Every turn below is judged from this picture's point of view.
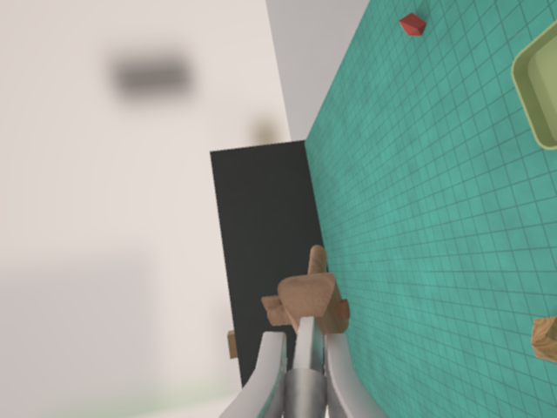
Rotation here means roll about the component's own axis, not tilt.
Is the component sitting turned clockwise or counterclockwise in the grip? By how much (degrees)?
Counterclockwise, 16°
